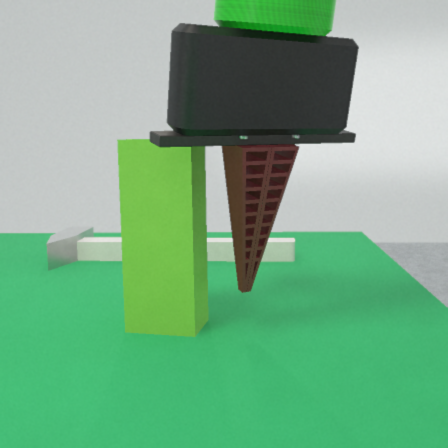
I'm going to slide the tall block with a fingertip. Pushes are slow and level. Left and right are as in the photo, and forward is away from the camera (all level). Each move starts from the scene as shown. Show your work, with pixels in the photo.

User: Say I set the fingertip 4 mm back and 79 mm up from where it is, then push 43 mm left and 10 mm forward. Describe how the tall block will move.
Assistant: Center of mass: (165, 234)
Path: (243, 159) to (170, 160)
The push is 103 mm up, and the edge of the base is 22 mm past the center of mass.
Tipping takes table friction over about 0.2, and most tables have more.
Answer: It starts to tip over.

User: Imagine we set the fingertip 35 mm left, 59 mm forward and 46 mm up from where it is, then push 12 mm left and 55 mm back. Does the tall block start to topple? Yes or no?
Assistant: Center of mass: (165, 234)
Path: (190, 205) to (164, 216)
The push is 70 mm up, and the edge of the base is 16 mm past the center of mass.
Tipping takes table friction over about 0.2, and most tables have more.
Answer: Yes
